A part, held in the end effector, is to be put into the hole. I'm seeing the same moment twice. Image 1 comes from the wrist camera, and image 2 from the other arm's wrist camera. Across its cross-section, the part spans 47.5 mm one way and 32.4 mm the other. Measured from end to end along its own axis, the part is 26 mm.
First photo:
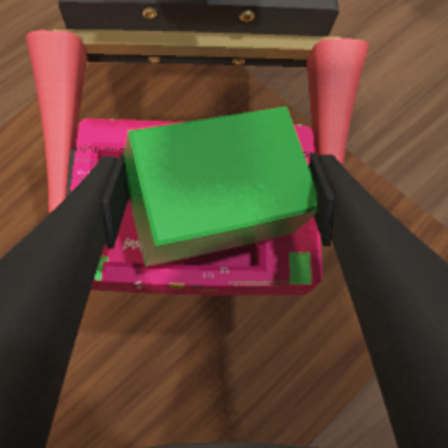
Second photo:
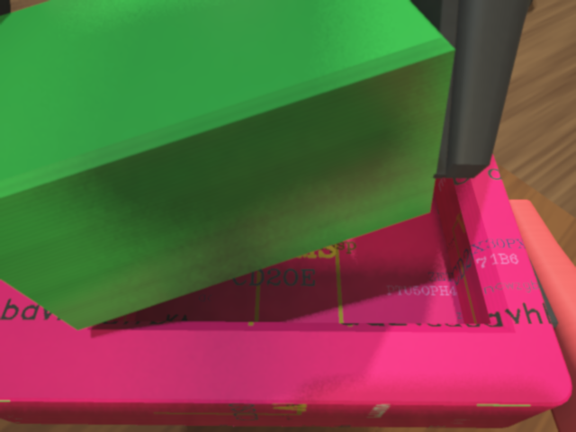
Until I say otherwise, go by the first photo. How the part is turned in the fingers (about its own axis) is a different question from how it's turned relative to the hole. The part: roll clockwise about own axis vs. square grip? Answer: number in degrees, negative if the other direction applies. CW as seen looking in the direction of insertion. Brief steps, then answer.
Across its leading end, its midline runs from [195, 156] to [221, 247]
Square in the fingers, that would run from [207, 155] to [208, 248]
So it's rolled about 15° anticlockwise
So: -15
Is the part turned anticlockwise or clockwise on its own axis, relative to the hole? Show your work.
Across its leading end, its midline runs from [195, 156] to [221, 247]
Matched to the hole, that would run from [208, 155] to [207, 248]
So it's rolled about 16° anticlockwise
So: anticlockwise
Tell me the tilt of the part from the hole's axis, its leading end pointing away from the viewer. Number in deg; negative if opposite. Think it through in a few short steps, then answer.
Leading end at [207, 201]
20 mm back along its center line: [222, 177]
If it were straight, that would be at [210, 176]
The difference has a component of 0.9 px toward the viewer
At about 3.33 px/mm, that's 0.9 / 3.33 = 0.3 mm
Its tail end leans asin(0.3 / 20) = 1° that way, so its leading end points away from the viewer
So: +1
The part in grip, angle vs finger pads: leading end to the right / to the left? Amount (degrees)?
left, 13°
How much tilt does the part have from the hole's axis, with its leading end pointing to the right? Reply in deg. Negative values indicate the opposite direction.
-10
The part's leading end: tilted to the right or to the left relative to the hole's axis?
left
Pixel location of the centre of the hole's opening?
[174, 204]
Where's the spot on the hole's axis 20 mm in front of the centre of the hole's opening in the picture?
[173, 180]
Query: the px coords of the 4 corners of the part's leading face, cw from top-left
[124, 167], [261, 144], [289, 231], [147, 263]
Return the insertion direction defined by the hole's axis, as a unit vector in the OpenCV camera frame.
[-0.06, 0.53, 0.85]
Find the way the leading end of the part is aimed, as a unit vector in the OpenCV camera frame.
[-0.23, 0.50, 0.84]
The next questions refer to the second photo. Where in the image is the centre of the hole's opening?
[299, 204]
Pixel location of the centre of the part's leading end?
[233, 184]
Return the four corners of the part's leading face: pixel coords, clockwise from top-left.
[89, 163], [340, 81], [419, 213], [88, 324]
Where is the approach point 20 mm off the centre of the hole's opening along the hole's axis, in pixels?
[303, 107]
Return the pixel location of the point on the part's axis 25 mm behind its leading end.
[169, 36]
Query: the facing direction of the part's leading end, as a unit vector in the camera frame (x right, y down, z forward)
[0.17, 0.57, 0.80]
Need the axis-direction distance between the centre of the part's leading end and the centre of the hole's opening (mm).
4.7 mm
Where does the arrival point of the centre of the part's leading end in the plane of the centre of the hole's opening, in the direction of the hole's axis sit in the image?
[236, 203]
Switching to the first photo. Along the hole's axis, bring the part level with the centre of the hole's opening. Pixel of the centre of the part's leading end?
[207, 206]
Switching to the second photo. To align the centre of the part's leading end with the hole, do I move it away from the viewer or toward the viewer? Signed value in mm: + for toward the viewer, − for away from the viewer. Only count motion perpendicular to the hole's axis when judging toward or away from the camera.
+1.0
